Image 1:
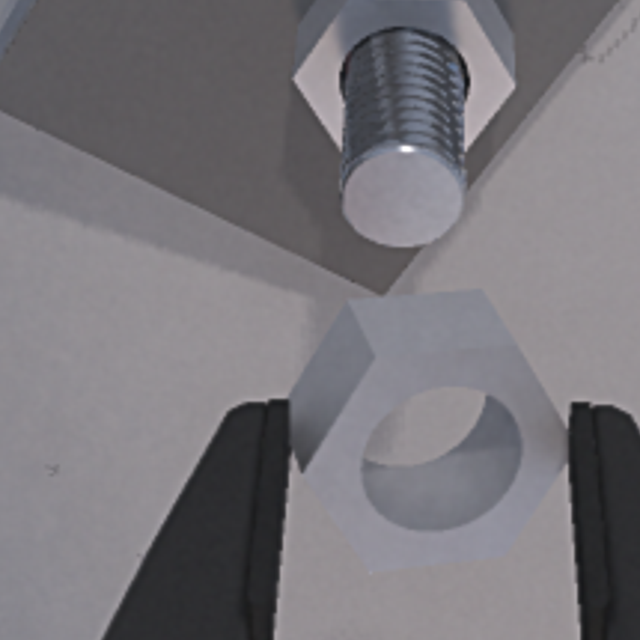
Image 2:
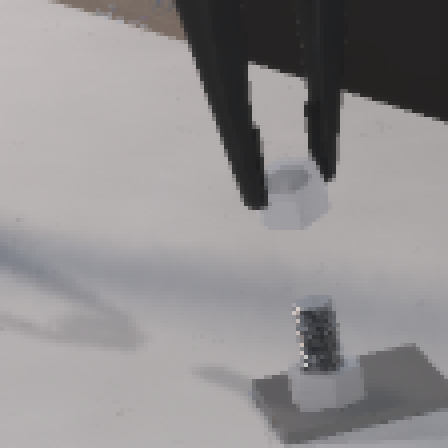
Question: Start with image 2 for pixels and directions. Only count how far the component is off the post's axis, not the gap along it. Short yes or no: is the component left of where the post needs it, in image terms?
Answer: Yes

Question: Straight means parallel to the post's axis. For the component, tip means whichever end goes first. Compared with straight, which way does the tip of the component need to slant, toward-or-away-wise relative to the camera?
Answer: Toward the camera

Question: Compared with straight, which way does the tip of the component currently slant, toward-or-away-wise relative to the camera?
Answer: Away from the camera

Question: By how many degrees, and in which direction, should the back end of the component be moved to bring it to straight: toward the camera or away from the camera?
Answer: 19°, away from the camera

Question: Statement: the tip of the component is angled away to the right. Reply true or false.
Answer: true

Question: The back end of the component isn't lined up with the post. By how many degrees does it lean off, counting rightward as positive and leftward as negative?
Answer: -3°

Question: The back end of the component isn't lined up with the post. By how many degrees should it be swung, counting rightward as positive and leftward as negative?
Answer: +3°
